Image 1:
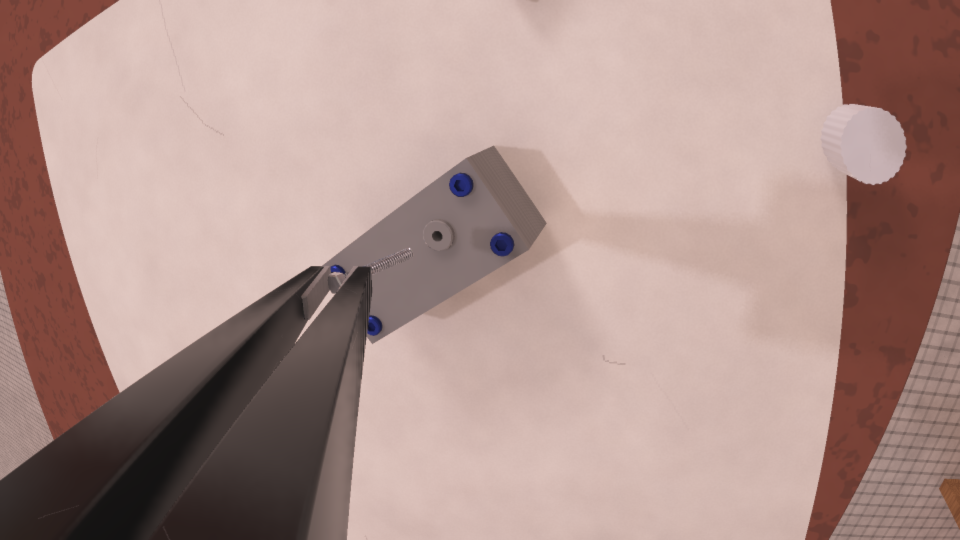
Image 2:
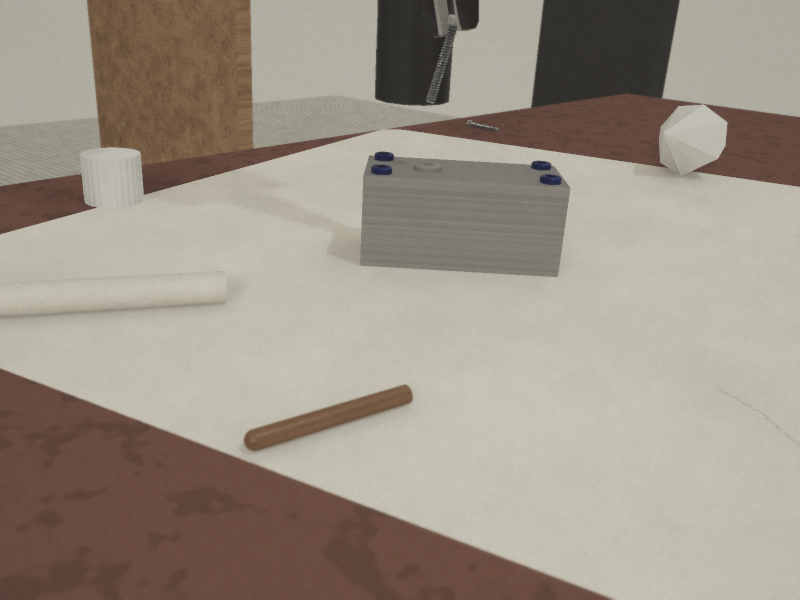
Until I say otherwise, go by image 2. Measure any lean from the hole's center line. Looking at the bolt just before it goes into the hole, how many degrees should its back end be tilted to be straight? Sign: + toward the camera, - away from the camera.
-9.5°

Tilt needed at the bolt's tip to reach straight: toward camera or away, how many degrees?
Toward, 9.5°

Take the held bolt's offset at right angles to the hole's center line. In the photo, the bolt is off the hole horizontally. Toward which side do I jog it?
The right side

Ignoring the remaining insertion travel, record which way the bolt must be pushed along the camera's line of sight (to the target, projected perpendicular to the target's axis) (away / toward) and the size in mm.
Away, 1.1 mm

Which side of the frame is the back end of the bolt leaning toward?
Right
